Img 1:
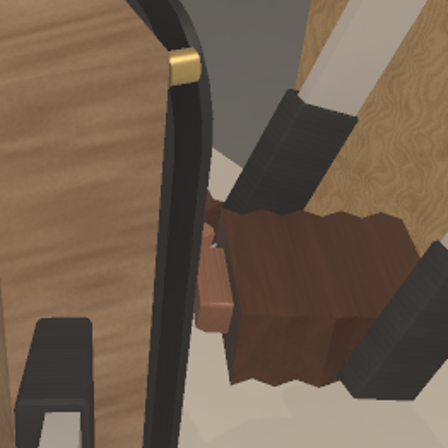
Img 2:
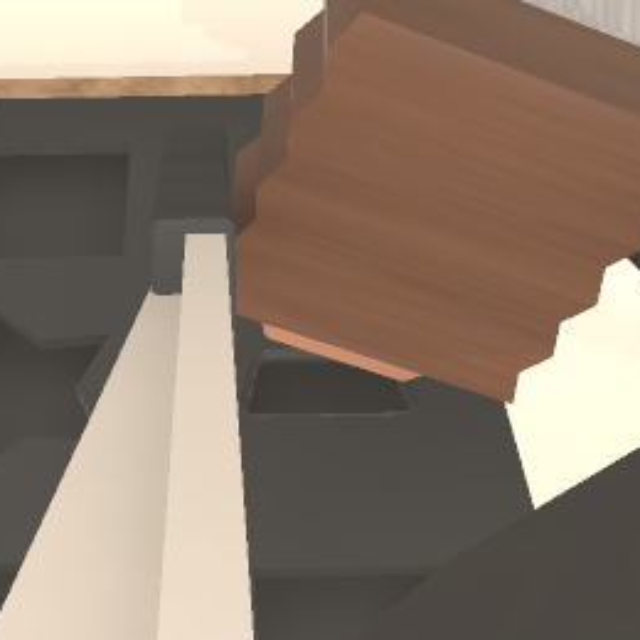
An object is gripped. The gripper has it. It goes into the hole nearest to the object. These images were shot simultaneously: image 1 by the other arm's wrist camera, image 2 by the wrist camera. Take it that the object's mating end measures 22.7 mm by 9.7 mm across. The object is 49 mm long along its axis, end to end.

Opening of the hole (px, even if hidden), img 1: (139, 313)
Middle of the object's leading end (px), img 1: (194, 291)
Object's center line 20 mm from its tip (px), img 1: (284, 293)
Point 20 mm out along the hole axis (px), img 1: (222, 293)
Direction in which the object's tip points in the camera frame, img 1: [-1.00, -0.02, -0.03]
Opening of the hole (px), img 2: (326, 380)
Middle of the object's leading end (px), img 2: (335, 335)
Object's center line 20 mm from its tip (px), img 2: (403, 230)
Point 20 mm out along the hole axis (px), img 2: (335, 283)
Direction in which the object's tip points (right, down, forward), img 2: [-0.34, 0.73, 0.60]
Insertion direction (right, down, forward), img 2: [0.01, 0.76, 0.65]
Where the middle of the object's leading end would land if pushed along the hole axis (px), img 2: (329, 397)
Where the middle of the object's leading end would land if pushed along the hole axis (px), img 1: (140, 304)
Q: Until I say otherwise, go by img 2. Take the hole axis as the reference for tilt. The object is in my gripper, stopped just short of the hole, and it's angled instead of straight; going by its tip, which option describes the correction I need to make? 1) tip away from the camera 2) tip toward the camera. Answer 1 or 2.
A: 1
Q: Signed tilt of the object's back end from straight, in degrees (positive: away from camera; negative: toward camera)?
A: +5°
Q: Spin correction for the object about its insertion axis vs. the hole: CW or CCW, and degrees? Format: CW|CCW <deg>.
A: CCW 6
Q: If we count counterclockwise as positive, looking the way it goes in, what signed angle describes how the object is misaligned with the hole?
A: -6°
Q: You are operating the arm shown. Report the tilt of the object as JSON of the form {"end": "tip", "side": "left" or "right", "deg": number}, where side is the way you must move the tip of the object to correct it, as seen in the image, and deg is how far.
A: {"end": "tip", "side": "right", "deg": 20}
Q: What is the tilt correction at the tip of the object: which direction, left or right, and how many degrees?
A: Right, 20°
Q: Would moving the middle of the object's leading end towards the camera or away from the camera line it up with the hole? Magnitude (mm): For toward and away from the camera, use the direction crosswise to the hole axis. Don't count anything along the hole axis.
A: 2.8 mm away
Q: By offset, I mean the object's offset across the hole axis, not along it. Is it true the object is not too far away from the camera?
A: Yes
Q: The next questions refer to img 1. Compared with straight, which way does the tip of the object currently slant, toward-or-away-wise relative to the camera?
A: Away from the camera
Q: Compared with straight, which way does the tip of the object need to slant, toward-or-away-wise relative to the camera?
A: Toward the camera
